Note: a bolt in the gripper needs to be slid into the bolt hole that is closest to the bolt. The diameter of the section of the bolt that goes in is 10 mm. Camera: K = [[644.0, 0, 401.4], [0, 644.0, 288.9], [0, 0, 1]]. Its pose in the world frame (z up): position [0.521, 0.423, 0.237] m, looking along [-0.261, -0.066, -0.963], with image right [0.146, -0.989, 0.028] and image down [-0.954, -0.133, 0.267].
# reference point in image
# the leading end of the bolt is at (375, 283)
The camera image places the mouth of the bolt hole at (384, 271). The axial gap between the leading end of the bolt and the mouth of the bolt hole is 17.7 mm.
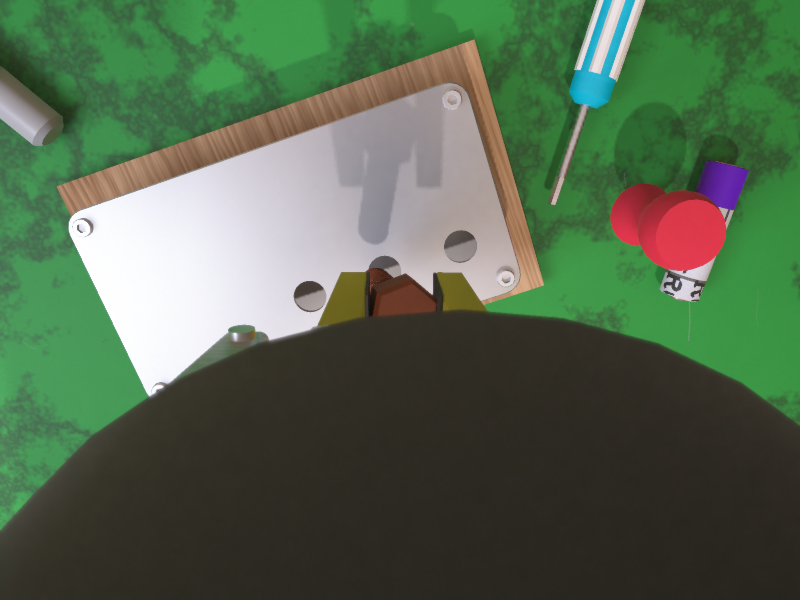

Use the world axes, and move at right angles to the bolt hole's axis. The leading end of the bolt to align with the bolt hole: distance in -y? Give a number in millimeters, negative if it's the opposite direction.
3.0

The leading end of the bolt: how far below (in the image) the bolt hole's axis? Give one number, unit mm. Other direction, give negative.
-0.8

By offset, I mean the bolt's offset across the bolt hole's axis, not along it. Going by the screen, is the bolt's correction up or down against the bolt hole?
The correction is down on the screen.

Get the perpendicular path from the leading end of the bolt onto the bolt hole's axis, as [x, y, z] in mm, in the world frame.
[-0.4, -3.0, 0.0]
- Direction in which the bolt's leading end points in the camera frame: [-0.21, -0.19, 0.96]

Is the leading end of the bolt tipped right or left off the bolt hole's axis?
Left
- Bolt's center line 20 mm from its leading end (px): (387, 296)

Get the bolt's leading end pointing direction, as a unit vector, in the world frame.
[-0.10, 0.17, -0.98]

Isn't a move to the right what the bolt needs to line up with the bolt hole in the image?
Yes

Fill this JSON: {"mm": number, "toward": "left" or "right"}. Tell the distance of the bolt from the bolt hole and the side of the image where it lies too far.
{"mm": 2.9, "toward": "left"}
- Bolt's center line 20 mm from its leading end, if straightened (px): (374, 302)
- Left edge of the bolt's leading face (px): (359, 284)

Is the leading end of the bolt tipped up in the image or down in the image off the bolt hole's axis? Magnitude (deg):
Down, 4°
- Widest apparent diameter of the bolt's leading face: 32 px
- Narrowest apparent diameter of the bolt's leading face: 31 px
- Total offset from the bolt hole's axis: 3.0 mm
